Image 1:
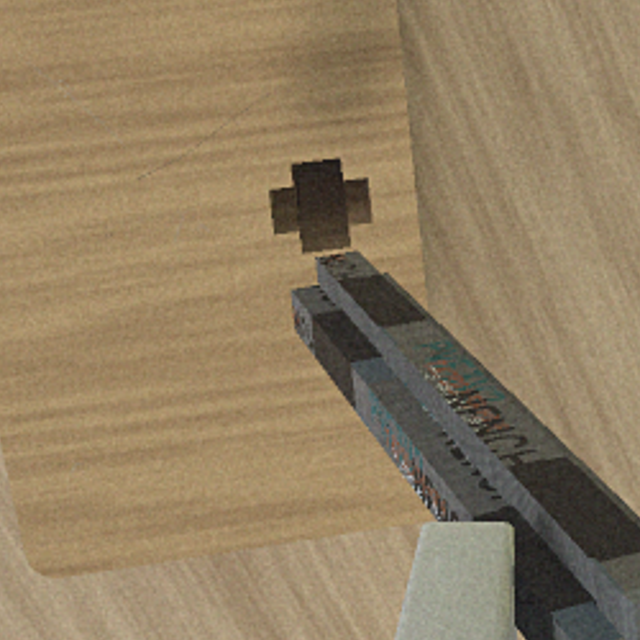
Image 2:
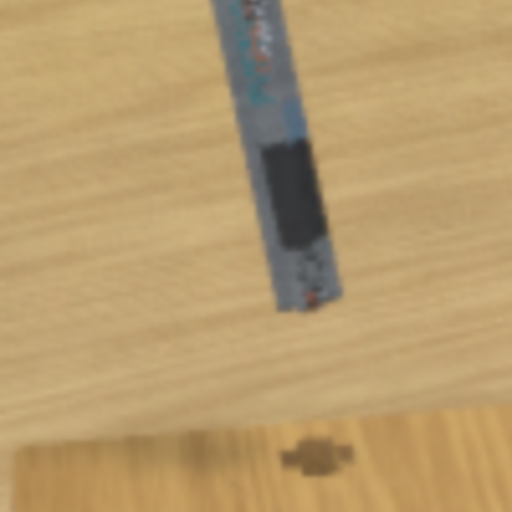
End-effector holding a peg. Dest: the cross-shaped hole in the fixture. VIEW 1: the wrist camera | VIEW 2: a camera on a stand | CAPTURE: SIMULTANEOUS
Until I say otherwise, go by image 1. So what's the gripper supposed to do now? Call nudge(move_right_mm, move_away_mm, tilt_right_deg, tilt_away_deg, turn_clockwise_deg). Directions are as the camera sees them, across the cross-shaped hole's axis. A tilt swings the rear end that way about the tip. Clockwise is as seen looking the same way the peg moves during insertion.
nudge(-1.1, 0.8, -12, 10, -2)
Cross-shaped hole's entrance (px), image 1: (321, 206)
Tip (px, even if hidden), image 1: (340, 299)
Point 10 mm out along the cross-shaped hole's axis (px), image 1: (324, 241)
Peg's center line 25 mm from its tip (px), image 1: (401, 369)
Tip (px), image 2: (310, 303)
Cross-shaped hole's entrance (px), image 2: (318, 456)
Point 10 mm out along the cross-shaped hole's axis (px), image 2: (317, 400)
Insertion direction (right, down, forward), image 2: [-0.02, 0.95, 0.32]
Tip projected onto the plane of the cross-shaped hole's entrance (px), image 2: (312, 453)
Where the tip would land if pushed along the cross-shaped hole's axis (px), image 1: (329, 199)
